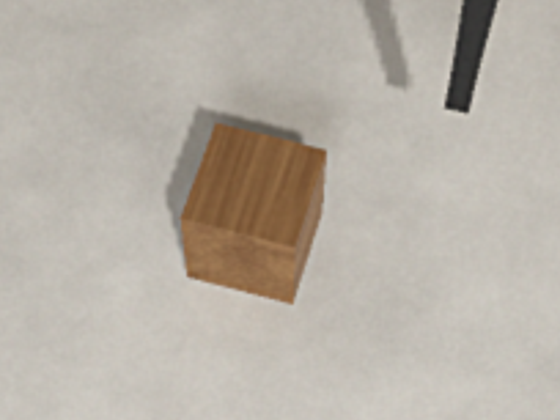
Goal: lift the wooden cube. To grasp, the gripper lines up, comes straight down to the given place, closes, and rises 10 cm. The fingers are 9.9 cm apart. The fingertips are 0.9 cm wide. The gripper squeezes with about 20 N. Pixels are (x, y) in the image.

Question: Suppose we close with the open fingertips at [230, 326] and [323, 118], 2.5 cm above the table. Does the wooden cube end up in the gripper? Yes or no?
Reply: Yes
